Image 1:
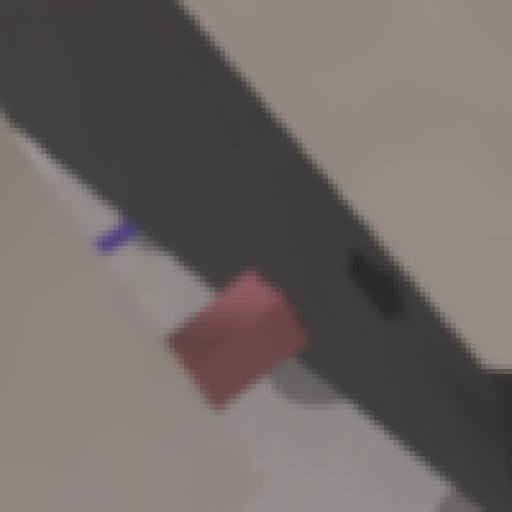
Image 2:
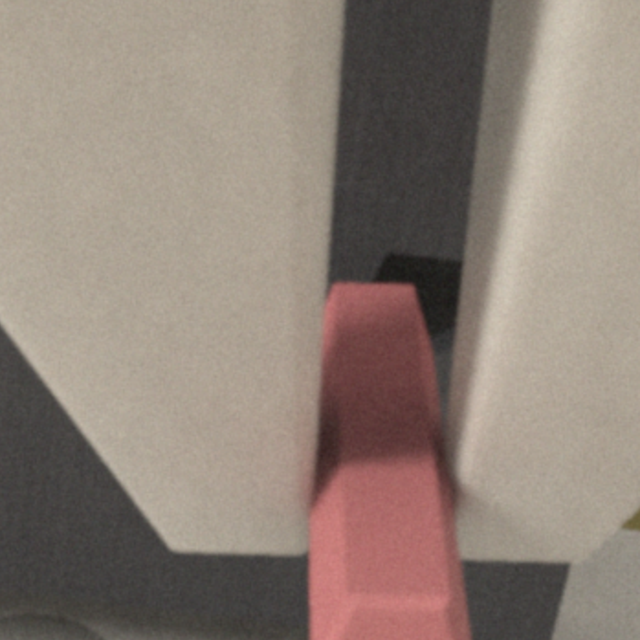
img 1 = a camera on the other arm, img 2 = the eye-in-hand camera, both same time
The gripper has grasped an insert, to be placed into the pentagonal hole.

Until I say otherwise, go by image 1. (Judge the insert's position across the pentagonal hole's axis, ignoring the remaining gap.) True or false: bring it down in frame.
True

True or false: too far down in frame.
False

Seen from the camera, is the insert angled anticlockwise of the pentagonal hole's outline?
Yes
